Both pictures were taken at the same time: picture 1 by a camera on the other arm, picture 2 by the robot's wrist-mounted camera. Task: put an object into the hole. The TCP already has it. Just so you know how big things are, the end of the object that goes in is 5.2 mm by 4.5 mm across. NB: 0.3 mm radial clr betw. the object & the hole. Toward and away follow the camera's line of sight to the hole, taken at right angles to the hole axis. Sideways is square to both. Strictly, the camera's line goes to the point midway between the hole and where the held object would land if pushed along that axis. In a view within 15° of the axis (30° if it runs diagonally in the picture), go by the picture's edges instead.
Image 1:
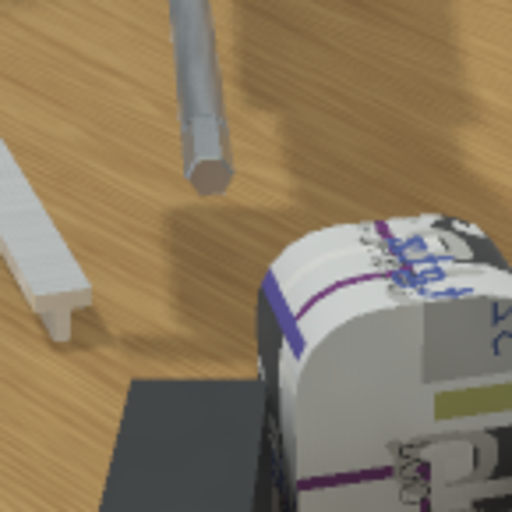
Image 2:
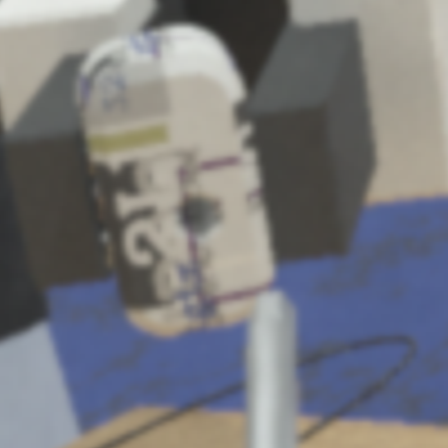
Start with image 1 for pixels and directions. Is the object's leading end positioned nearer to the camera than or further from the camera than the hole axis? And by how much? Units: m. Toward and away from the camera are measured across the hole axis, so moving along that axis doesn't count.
nearer, 0.0037 m

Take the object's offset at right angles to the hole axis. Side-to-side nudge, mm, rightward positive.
2.3 mm

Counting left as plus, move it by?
-2.3 mm

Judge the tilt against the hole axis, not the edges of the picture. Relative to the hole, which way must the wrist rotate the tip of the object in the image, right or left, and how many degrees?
Right, 7.7 degrees
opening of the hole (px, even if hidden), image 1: (357, 432)
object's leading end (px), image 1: (209, 177)
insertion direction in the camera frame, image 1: [0.27, 0.47, -0.84]
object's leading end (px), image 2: (272, 311)
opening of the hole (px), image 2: (199, 217)
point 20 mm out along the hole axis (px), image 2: (216, 264)
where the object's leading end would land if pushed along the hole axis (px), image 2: (222, 191)
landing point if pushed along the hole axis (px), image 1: (315, 410)

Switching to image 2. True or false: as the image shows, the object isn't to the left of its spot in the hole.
True

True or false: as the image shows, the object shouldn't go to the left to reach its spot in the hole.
False
